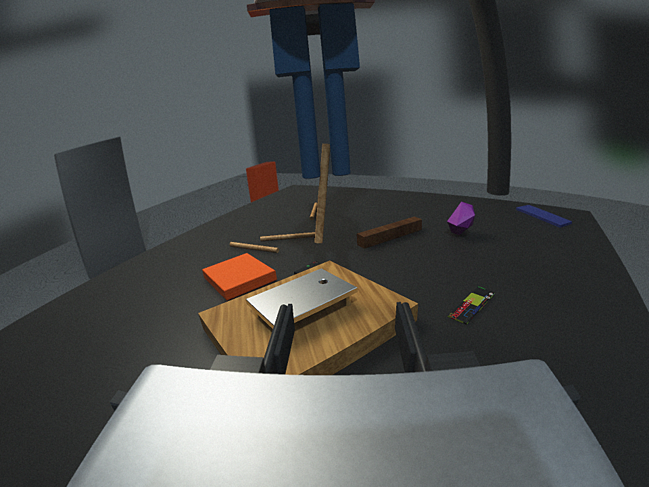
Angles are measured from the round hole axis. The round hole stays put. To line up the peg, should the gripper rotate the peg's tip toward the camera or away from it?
Rotate the tip 7° away from the camera.
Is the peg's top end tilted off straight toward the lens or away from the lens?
Away from the lens, 7 degrees.
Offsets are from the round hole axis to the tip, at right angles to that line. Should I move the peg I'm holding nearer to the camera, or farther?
I should move it nearer.
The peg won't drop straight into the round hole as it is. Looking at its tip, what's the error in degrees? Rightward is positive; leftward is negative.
-10°
